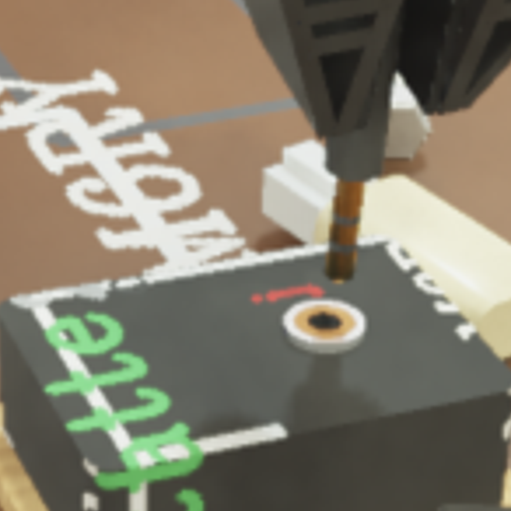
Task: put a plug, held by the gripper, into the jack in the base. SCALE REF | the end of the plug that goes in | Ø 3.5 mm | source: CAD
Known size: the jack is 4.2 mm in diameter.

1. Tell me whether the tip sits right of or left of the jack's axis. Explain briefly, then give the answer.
Tip at (338, 277), jack at (324, 321)
Gap along the axis ≈ 5.3 mm
Pushed straight in, it lands at (336, 317)
Its miss has a component of 11.0 px right
Scale that way ≈ 8.55 px/mm
Offset = 11.0 / 8.55 = 1.3 mm
Final answer: right
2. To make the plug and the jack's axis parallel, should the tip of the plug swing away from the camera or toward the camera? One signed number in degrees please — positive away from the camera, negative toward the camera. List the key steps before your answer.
Tip at (338, 277)
10 mm back along its center line: (348, 200)
If it were straight, that would be at (343, 200)
The difference has a component of 0.6 px away from the camera
At about 4.32 px/mm, that's 0.6 / 4.32 = 0.1 mm
Its back end leans asin(0.1 / 10) = 1° that way, so its tip points toward the camera
Final answer: 1
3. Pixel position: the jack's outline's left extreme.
(306, 320)
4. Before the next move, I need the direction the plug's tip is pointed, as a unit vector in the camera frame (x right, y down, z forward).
[-0.11, 0.77, 0.63]
